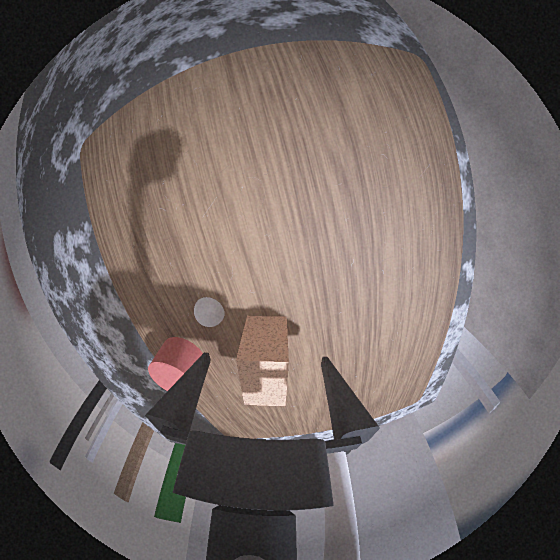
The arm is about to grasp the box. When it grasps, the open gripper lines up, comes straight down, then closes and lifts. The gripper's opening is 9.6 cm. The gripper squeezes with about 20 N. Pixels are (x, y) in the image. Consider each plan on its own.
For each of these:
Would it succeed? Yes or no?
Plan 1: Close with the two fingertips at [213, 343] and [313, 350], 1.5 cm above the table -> Yes
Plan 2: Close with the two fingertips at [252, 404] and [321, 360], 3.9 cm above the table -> No
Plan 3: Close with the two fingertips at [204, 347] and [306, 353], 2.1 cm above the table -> Yes
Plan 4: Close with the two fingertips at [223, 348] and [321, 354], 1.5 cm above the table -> Yes
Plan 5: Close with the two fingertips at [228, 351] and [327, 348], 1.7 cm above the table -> Yes
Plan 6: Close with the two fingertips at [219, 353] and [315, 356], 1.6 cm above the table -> Yes
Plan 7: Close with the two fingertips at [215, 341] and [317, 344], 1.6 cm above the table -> Yes
